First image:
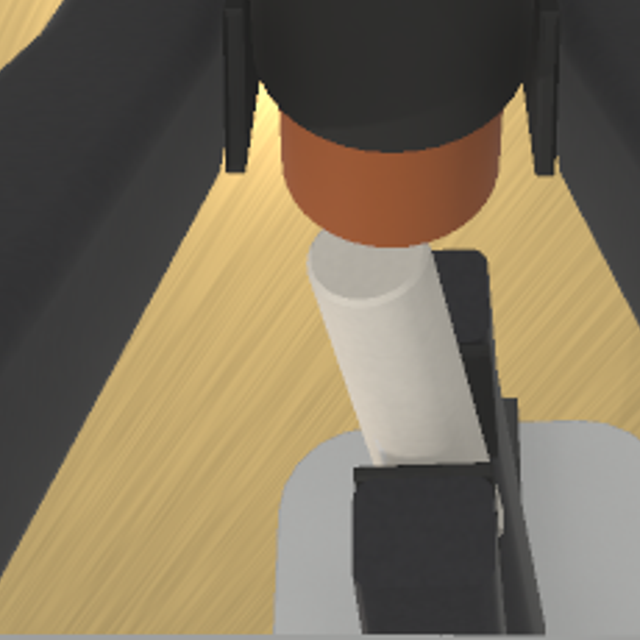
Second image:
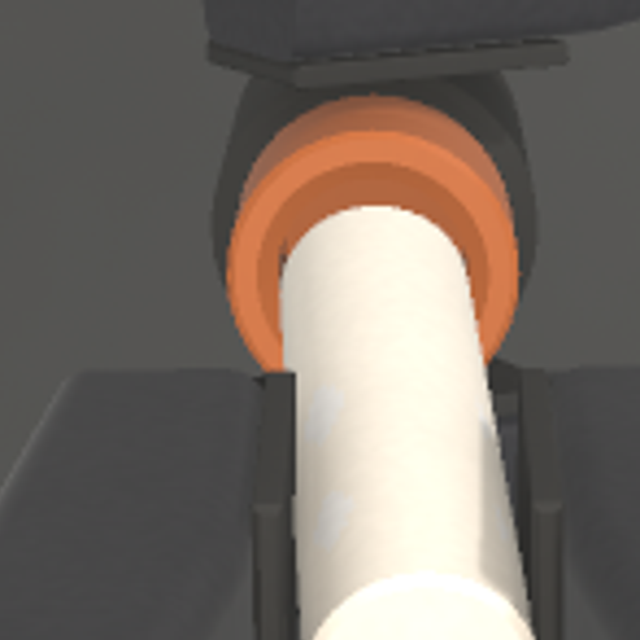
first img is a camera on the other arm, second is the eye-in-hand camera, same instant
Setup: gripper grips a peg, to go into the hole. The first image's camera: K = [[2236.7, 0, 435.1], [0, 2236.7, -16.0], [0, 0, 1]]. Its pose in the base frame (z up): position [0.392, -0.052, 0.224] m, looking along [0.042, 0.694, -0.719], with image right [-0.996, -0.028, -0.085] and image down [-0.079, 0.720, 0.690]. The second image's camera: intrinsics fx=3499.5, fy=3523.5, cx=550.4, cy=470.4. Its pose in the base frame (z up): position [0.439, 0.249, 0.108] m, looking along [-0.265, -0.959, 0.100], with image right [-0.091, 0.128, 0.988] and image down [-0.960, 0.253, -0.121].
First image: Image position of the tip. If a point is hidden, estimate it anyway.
[366, 252]
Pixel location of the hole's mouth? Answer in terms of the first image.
[390, 160]
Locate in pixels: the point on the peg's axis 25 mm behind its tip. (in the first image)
[423, 434]
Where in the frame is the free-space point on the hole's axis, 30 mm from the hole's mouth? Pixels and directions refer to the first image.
[388, 381]
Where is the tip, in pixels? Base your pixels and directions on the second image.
[374, 291]
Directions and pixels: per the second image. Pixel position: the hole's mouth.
[373, 277]
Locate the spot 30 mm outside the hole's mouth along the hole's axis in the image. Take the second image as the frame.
[368, 418]
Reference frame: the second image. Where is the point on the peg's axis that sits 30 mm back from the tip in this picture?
[409, 570]
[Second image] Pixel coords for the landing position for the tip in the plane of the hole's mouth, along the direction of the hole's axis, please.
[375, 245]
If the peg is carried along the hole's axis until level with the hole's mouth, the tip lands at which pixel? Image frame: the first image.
[366, 162]
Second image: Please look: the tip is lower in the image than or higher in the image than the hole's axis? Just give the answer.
Higher
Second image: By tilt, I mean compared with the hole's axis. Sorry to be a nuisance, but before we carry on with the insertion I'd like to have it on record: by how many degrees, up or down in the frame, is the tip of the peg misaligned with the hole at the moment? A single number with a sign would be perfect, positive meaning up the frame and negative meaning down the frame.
+10.7°
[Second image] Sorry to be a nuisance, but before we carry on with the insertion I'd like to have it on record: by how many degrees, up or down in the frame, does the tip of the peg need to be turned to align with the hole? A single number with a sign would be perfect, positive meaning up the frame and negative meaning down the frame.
-10.7°
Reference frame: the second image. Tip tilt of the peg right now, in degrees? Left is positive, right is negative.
+3.1°
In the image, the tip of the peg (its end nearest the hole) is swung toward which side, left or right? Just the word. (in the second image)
left
